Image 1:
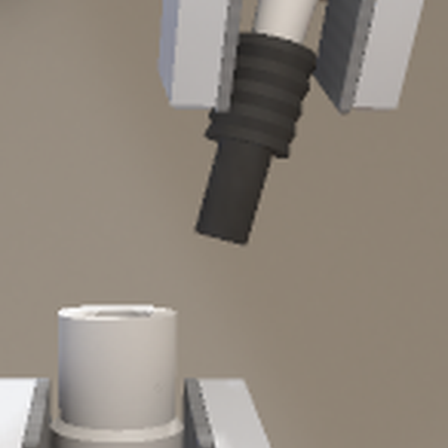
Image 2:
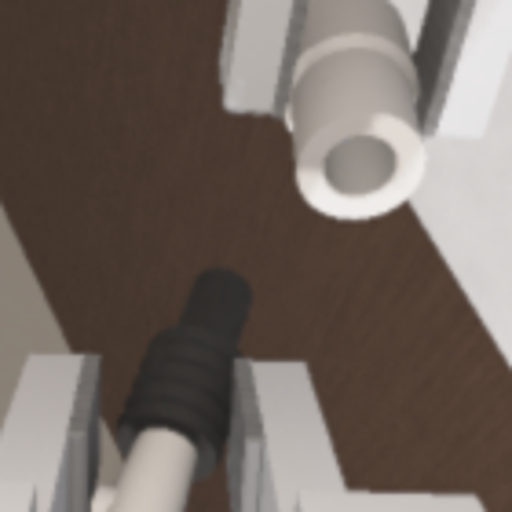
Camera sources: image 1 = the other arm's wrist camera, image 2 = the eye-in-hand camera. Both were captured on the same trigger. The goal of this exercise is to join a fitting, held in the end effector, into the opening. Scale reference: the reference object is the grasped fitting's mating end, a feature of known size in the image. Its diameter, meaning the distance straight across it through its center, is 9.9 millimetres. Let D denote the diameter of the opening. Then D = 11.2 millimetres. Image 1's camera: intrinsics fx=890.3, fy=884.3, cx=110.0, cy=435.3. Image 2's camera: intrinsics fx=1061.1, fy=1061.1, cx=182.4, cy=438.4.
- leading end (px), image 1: [220, 239]
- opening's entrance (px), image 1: [117, 312]
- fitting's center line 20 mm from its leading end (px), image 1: [251, 127]
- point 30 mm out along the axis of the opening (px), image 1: [117, 121]
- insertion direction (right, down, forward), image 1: [0.00, 0.97, 0.26]
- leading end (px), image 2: [223, 290]
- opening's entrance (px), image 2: [360, 168]
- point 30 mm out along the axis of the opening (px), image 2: [381, 302]
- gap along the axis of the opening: 0.0111 m
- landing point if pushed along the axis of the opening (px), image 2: [222, 244]
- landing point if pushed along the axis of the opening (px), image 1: [218, 300]
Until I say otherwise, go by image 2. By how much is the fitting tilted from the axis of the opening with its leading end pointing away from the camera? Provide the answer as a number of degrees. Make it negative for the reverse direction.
2.3
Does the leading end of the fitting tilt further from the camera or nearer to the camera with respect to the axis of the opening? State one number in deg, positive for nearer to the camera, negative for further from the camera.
-2.3
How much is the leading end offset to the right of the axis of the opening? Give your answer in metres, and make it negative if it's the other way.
-0.0229
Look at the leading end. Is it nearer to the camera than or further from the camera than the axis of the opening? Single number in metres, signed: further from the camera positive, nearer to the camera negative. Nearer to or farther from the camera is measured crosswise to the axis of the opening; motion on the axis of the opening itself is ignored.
0.0122
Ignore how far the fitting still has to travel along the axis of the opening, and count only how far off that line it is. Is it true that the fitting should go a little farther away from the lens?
No
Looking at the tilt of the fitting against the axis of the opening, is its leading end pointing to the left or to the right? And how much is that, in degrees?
14.5° right
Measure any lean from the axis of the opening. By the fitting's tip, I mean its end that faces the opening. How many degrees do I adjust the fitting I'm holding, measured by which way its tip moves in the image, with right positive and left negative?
-14.5°
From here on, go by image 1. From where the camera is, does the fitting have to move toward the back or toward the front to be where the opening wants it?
front
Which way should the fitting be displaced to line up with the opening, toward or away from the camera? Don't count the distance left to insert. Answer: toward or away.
toward
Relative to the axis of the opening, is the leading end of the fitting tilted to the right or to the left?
left
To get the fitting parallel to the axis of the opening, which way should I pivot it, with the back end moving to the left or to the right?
left
